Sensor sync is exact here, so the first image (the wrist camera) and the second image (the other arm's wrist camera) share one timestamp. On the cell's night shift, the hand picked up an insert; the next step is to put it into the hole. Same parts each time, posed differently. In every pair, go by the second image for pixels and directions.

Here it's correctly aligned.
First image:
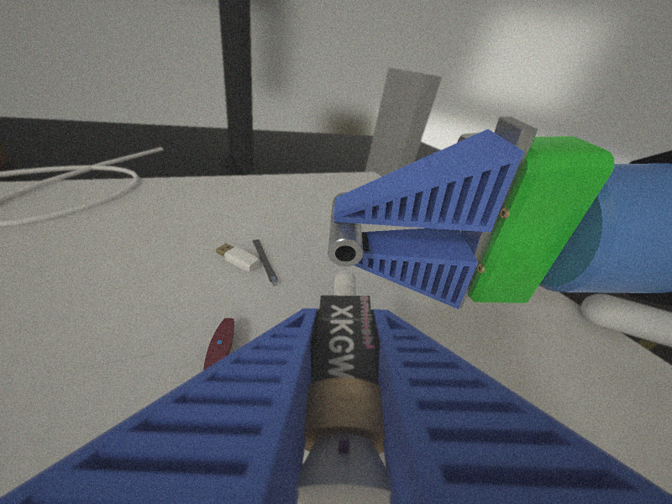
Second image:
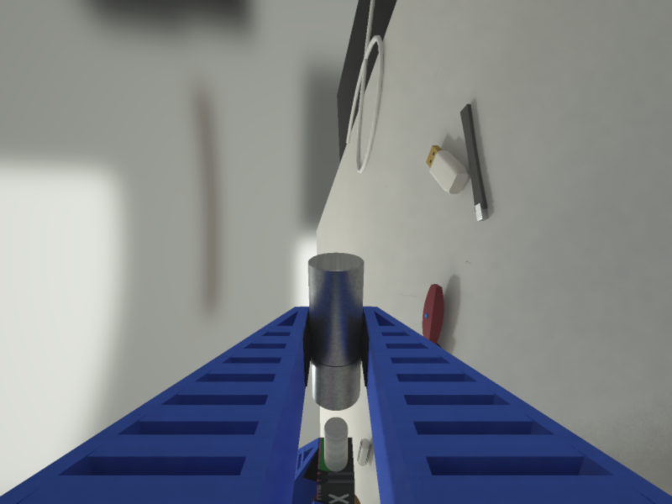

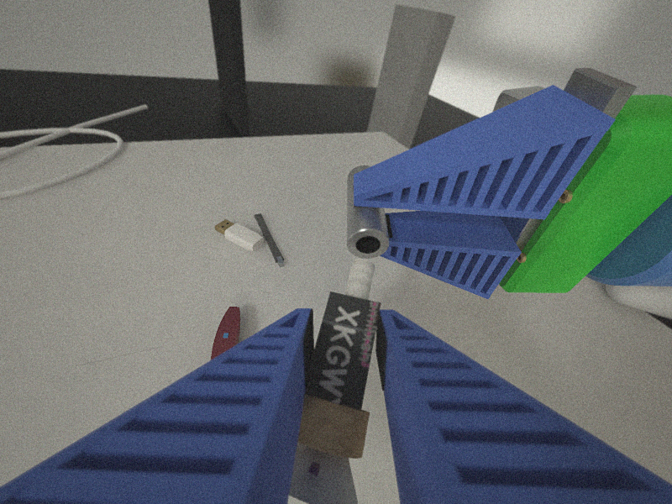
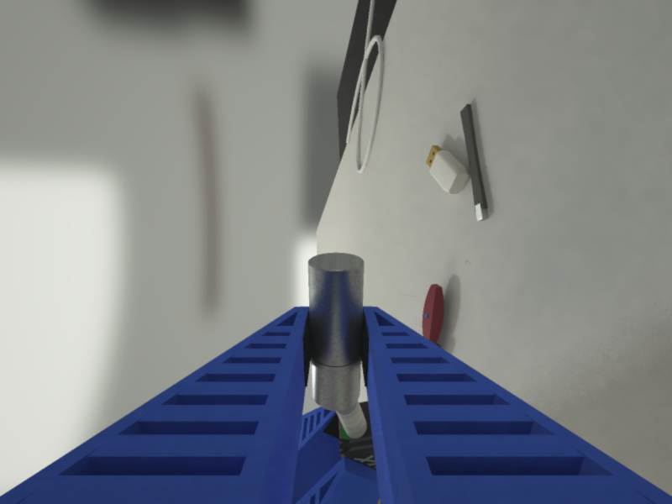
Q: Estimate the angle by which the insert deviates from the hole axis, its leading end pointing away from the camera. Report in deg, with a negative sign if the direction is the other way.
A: -14

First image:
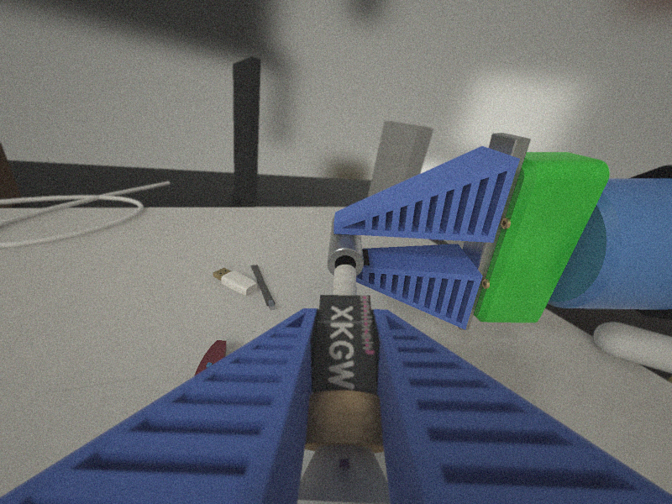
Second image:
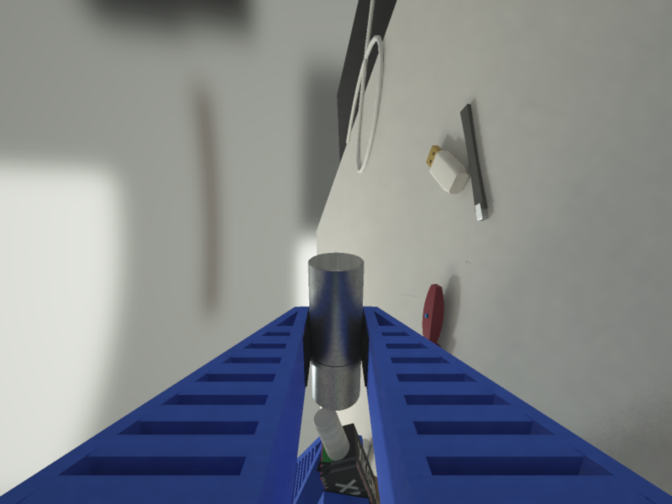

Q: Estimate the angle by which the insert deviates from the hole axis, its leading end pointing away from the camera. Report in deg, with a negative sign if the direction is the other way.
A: 1
